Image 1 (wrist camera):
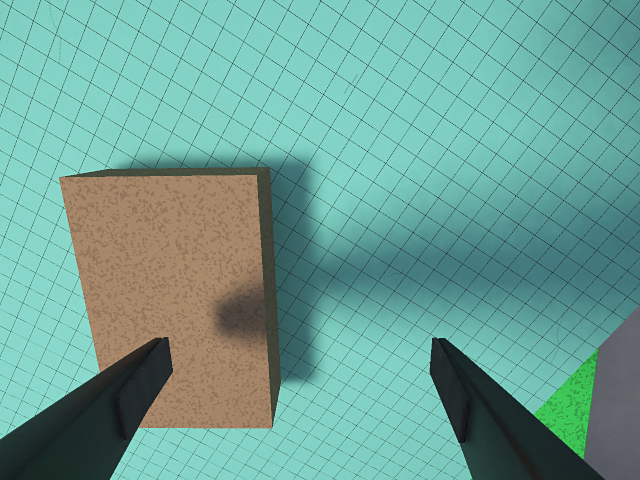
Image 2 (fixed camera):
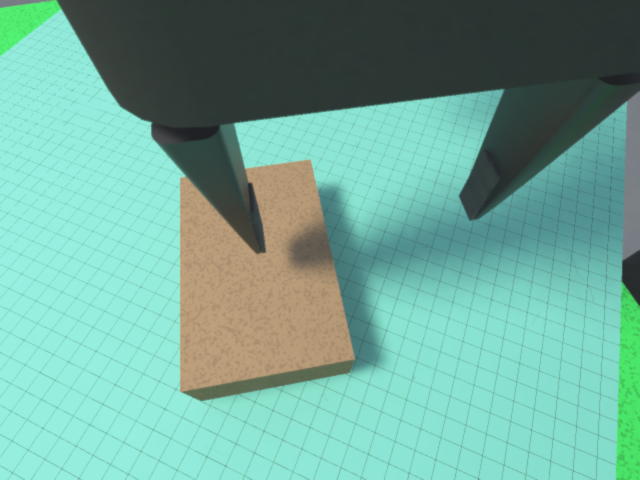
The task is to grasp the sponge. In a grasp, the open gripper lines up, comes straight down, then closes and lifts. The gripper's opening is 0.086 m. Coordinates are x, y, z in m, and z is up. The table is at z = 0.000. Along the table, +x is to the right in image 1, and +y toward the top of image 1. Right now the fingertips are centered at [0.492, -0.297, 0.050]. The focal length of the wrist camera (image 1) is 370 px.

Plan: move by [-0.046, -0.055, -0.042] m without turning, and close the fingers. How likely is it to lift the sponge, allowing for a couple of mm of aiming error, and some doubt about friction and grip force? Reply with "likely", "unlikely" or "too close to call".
too close to call

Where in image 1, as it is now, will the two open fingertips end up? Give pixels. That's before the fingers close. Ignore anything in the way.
[124, 402] and [300, 403]
